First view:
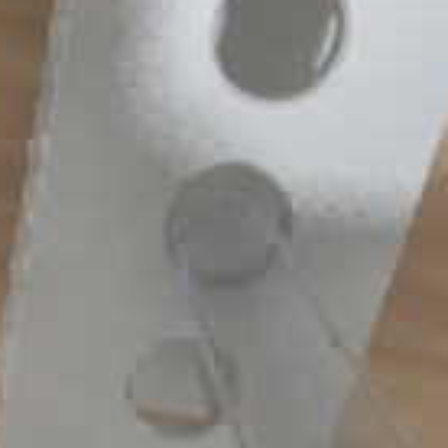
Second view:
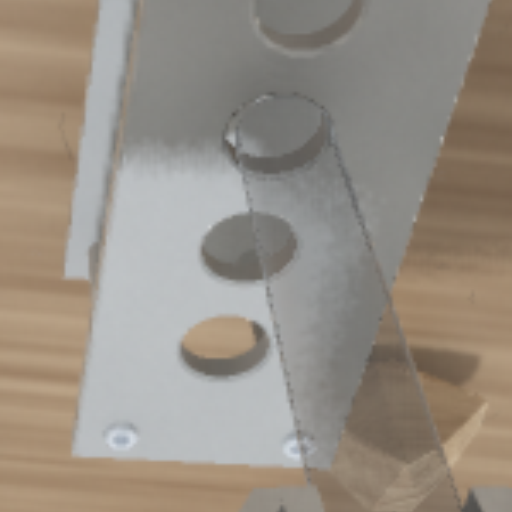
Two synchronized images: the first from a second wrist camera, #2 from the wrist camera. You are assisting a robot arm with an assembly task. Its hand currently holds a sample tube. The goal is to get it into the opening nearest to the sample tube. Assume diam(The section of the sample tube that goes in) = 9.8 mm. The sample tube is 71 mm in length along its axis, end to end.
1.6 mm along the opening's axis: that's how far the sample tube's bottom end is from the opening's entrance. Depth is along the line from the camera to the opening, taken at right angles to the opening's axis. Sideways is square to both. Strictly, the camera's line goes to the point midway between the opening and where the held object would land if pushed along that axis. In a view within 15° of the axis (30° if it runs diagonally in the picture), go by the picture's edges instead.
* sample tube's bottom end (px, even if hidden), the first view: (227, 255)
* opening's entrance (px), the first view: (228, 227)
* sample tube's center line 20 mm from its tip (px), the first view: (274, 354)
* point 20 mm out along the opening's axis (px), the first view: (268, 307)
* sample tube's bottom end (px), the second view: (282, 131)
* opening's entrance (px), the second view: (277, 137)
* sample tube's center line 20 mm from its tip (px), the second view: (319, 266)
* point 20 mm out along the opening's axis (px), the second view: (320, 279)
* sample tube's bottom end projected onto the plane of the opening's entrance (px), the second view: (279, 121)
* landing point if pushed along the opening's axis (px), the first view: (225, 250)
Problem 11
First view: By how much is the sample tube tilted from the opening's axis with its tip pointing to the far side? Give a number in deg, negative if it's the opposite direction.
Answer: -3
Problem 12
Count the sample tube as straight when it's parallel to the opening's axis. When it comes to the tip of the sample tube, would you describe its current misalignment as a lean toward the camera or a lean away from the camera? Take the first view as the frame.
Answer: Toward
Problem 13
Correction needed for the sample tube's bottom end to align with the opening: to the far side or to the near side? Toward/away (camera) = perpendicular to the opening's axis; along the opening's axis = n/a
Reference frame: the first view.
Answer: near side
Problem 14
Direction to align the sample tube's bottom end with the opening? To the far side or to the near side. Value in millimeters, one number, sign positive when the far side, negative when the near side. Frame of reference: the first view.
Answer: -1.8
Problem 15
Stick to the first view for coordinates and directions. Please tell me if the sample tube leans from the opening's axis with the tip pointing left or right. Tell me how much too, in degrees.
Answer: 0 degrees
